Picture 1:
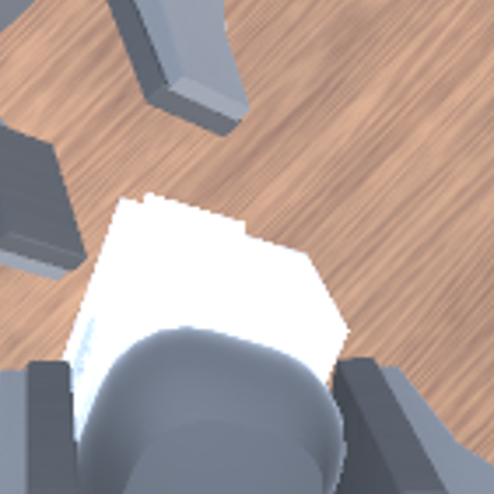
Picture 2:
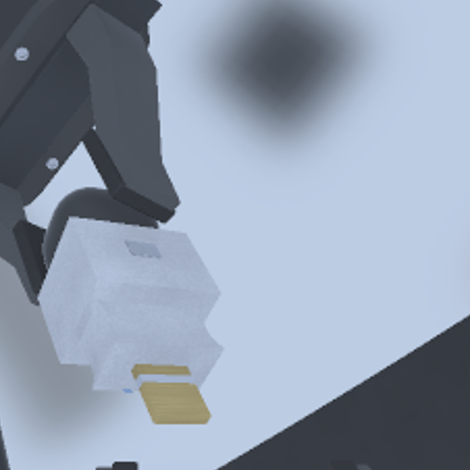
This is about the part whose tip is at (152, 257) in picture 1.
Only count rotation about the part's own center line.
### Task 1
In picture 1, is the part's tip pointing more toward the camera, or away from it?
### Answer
Away
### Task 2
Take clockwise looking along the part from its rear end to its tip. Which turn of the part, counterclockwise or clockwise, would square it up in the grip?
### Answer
Counterclockwise
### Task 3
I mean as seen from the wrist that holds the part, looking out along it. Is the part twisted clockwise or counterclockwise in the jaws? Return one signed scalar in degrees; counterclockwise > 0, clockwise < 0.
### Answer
-17
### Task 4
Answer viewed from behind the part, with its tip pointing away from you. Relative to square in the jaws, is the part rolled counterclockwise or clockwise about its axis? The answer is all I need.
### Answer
Clockwise
